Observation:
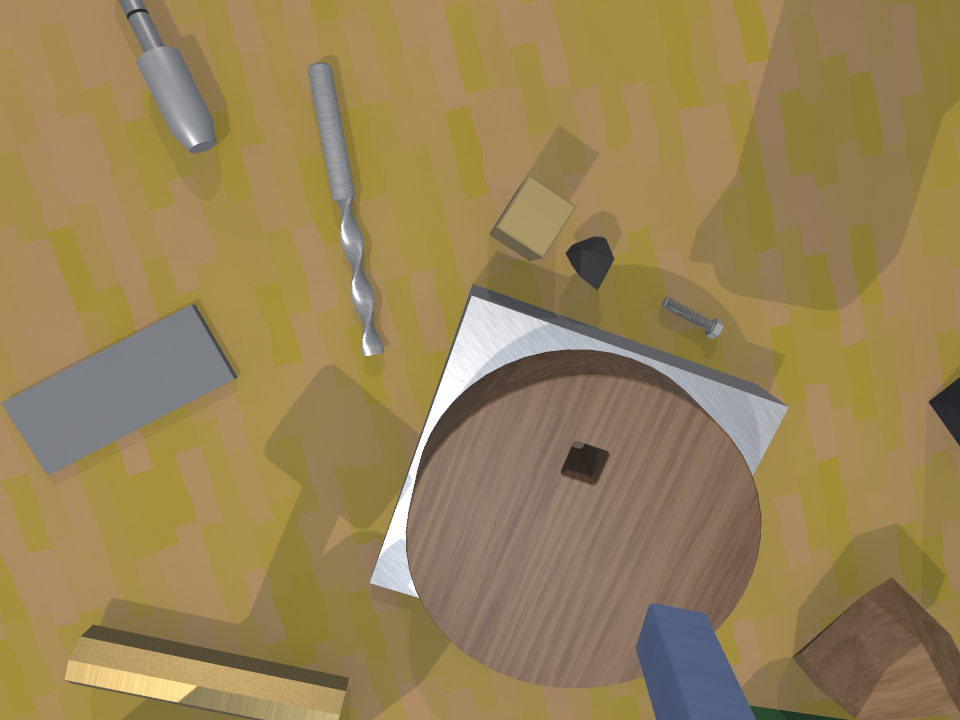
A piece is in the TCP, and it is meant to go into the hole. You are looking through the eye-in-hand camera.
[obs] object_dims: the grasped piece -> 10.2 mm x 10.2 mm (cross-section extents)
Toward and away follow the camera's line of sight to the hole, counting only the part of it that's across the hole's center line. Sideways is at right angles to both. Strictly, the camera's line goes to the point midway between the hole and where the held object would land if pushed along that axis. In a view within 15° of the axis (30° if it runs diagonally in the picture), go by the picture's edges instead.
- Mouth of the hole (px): (585, 463)
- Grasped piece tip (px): (671, 633)
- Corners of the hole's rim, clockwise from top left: (574, 440), (610, 452), (595, 486), (560, 474)
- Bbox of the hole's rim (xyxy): [560, 440, 610, 486]
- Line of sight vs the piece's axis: 41°
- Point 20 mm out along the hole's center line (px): (598, 498)
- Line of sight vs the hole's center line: 27°
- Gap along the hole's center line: 68.7 mm
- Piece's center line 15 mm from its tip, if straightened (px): (701, 703)
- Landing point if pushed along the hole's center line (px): (597, 460)
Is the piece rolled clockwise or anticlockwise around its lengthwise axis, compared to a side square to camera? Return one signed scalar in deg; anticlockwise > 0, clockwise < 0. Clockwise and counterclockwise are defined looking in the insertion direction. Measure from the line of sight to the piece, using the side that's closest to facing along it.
-33
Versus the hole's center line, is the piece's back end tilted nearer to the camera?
Yes
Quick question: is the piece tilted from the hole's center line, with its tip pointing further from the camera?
Yes
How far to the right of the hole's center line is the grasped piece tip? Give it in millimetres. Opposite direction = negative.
3.5
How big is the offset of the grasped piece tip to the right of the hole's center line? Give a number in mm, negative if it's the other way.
3.5
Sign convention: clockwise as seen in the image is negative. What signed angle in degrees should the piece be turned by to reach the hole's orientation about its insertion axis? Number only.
-9
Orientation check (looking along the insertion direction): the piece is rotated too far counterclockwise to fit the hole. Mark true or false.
True
